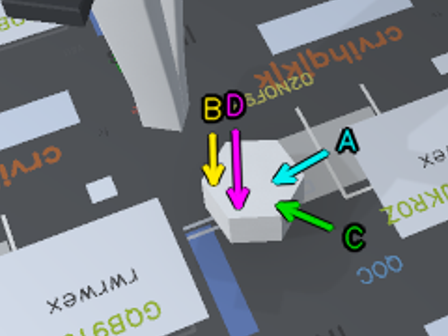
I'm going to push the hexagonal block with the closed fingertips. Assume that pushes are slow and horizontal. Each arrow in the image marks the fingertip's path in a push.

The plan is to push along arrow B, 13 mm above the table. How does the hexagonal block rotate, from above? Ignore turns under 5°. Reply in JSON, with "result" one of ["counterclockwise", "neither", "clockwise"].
{"result": "counterclockwise"}
